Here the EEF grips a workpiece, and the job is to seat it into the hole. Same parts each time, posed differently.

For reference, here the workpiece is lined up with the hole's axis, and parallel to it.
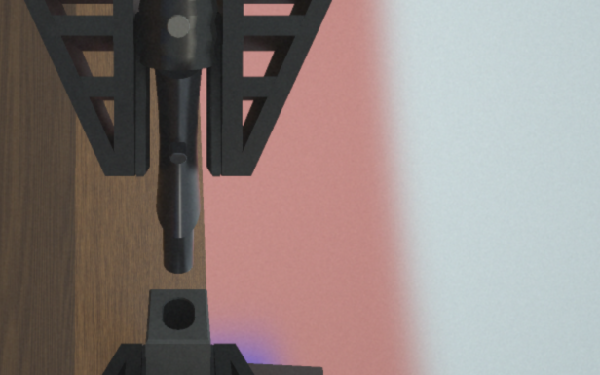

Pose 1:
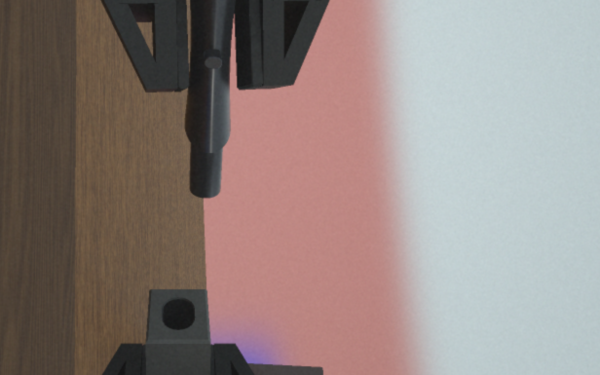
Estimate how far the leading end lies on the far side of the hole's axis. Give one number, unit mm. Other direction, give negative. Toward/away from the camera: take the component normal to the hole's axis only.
1.4
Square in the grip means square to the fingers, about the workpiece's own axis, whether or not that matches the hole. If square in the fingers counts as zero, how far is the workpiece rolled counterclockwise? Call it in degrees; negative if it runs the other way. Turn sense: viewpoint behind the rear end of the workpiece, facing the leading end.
-6.3
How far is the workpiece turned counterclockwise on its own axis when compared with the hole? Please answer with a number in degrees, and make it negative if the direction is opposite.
-1.7

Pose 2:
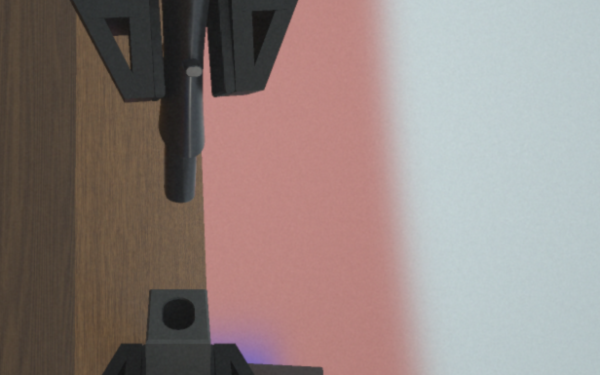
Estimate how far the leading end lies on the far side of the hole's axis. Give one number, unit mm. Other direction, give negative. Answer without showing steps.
3.7
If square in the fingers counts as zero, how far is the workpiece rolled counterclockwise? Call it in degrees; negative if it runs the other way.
0.0
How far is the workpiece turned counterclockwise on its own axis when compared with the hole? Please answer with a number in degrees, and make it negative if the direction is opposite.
7.1

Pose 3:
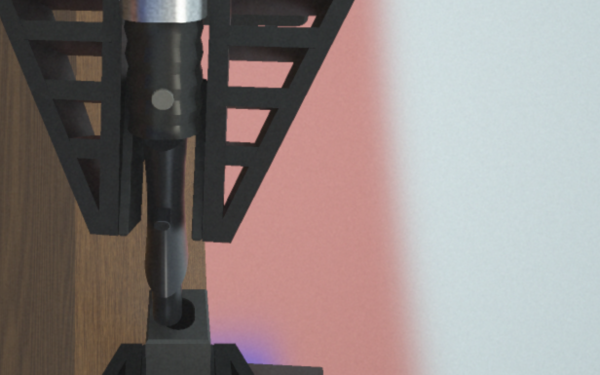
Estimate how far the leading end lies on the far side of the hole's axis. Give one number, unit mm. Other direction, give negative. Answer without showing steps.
-1.0
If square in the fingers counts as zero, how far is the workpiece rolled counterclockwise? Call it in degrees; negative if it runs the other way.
4.5
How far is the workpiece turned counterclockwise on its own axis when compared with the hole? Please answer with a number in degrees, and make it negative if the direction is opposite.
-1.7

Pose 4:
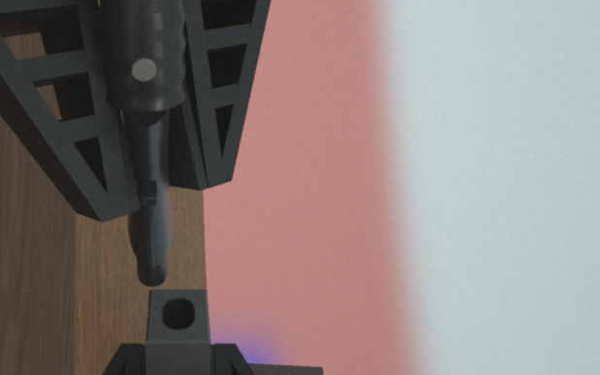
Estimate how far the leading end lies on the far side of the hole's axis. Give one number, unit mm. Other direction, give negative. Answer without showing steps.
0.1
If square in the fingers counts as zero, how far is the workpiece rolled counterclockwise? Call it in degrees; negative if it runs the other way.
-26.8
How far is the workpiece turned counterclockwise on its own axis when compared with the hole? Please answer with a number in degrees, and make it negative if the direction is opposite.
3.4

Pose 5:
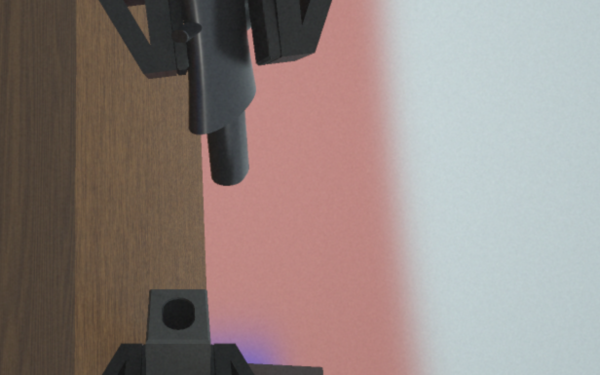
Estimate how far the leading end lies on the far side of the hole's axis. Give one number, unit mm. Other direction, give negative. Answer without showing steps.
-2.6
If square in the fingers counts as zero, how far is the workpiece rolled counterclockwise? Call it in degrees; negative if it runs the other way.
-29.0
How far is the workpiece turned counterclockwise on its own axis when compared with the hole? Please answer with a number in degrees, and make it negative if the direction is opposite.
-26.2

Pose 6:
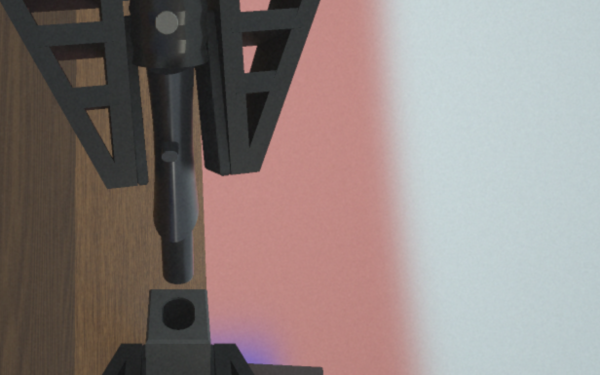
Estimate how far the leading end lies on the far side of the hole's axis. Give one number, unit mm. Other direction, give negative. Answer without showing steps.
-2.8
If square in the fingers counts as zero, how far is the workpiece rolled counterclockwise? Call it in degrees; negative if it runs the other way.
-11.6
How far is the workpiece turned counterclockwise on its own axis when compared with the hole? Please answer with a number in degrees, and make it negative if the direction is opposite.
-1.8
